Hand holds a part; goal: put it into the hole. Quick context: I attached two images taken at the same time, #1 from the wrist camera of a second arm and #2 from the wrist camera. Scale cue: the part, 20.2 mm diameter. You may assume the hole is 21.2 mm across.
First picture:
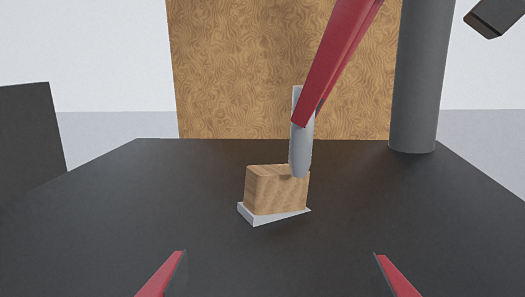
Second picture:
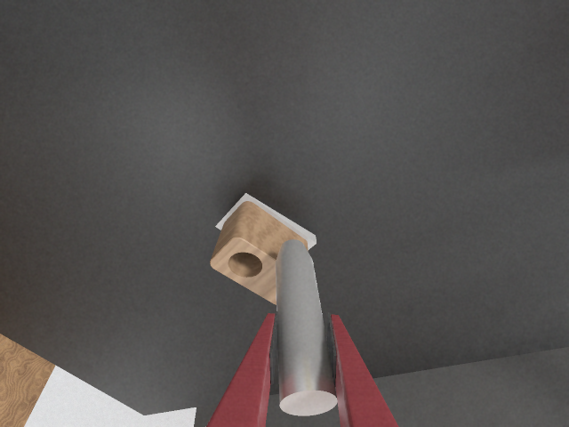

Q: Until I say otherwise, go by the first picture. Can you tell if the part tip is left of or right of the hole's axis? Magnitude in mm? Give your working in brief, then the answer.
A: Tip at (298, 174), hole at (288, 168)
Gap along the axis ≈ 4.4 mm
Pushed straight in, it lands at (298, 179)
Its miss has a component of 10.6 px right
Scale that way ≈ 1.05 px/mm
Offset = 10.6 / 1.05 = 10.1 mm
So: Right, 10.1 mm
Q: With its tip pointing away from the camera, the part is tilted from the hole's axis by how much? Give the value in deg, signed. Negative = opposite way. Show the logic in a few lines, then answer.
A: If it were straight, the part would be seen about 73° from end-on
It's seen about 68° from end-on
Its rear end leans 73 - 68 = 5° toward the camera, so its tip points away from the camera
So: 5
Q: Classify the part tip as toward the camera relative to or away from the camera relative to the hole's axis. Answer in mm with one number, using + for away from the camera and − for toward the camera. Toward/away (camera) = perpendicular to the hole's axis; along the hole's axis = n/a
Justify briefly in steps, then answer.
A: The first picture: tip at (298, 174), hole at (288, 168)
The second picture: tip at (292, 248), hole at (245, 265)
Let g be the gap along the axis, d the offset away from the first picture's camera, and s the offset to the right in the first picture
s ≈ 10.1 mm
In the first picture it looks -4.7 mm out along the axis: 0.96 g + 0.27 d = -4.7
In the second picture it looks 23.9 mm across the axis (right is positive): -0.88 d - 0.48 s = 23.9
Solving: g = 4.3 mm, d = -32.7 mm
So: -32.7
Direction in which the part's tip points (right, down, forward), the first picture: [-0.03, 0.96, 0.29]
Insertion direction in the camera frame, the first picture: [-0.09, 0.97, 0.21]
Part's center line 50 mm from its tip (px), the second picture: (300, 328)
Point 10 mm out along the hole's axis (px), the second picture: (242, 277)
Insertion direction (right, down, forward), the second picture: [0.05, -0.57, 0.82]
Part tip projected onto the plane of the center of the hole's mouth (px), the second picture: (292, 243)
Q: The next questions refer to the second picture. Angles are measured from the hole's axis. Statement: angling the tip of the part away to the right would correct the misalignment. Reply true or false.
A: true
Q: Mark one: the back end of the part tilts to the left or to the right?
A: right
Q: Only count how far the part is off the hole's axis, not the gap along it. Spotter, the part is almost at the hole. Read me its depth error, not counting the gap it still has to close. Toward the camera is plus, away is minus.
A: +22.0 mm
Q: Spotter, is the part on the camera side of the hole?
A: Yes
